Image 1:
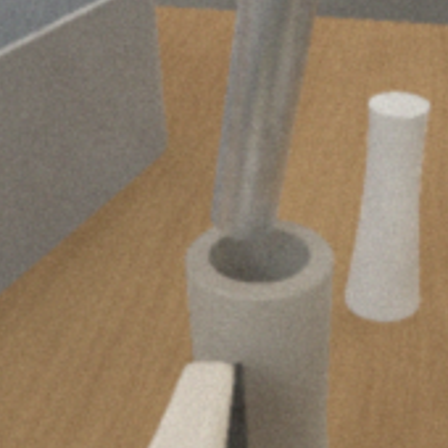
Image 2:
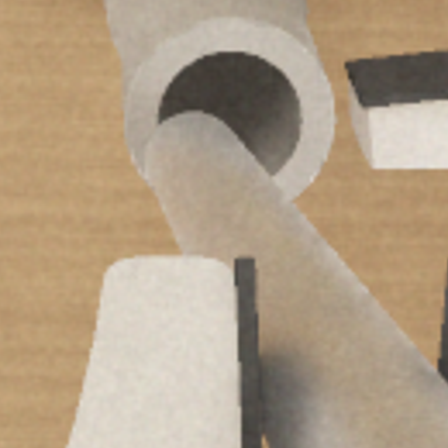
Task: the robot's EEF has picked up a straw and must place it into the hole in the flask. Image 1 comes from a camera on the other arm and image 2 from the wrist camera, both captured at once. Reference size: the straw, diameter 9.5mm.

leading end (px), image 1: (243,220)
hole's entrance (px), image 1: (259,254)
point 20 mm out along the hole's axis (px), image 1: (256,123)
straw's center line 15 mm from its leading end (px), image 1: (257,128)
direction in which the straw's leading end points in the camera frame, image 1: [-0.19, 0.74, 0.64]
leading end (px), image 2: (192,159)
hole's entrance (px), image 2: (229,121)
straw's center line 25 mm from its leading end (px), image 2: (216,196)
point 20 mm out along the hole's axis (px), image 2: (241,183)
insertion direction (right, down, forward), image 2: [-0.04, -0.29, 0.96]
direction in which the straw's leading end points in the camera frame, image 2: [-0.08, -0.12, 0.99]
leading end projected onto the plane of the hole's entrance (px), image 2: (191,150)
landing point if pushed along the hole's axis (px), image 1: (243,238)

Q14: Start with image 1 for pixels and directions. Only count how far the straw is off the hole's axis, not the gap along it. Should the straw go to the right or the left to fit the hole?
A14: It should go to the right.

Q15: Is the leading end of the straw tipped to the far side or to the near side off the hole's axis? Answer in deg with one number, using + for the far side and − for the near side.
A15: 4

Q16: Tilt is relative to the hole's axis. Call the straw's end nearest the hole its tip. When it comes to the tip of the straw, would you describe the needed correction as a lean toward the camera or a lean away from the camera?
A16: Toward

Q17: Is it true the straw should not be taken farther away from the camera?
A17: Yes

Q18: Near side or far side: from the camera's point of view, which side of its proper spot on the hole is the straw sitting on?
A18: Far side

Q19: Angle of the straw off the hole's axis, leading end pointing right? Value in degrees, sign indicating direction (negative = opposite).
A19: -9
